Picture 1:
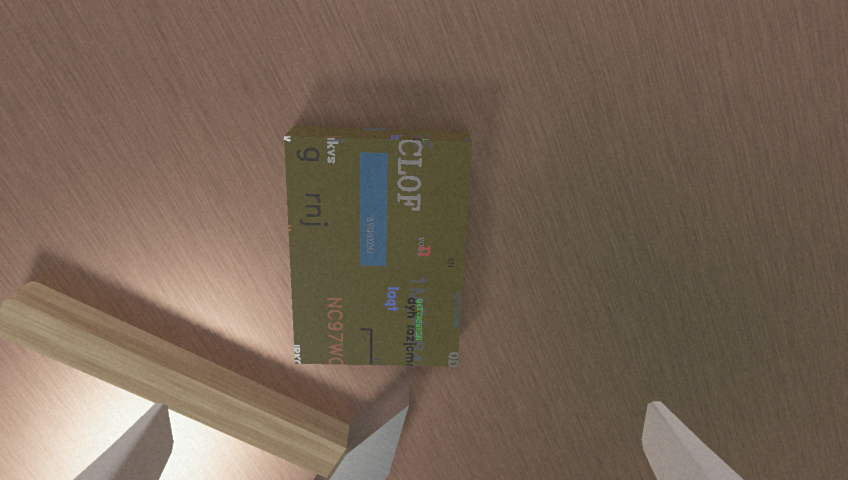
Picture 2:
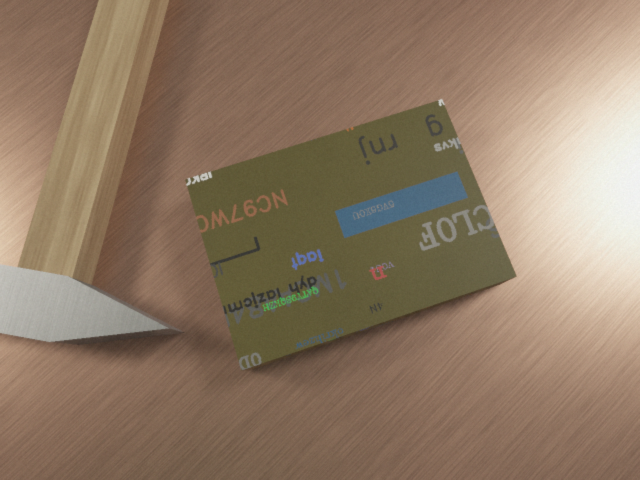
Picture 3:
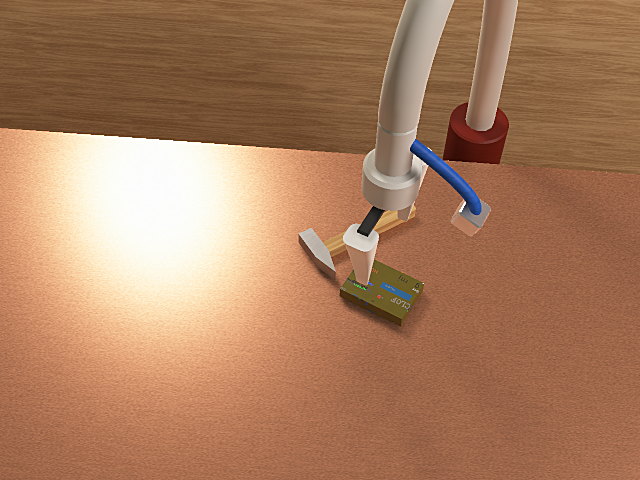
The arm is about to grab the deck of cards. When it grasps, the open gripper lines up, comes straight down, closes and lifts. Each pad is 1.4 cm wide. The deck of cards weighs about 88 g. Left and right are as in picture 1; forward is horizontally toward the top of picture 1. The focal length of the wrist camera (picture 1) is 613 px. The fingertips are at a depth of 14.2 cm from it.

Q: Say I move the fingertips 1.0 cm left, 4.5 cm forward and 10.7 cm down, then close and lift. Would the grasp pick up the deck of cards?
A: Yes

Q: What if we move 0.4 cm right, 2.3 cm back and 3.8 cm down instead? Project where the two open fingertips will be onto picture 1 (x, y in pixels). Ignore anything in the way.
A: [239, 404] and [602, 403]

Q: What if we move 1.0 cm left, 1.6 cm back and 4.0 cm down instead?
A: [194, 382] and [558, 381]

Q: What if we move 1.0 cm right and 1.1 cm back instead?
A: [222, 462] and [681, 459]
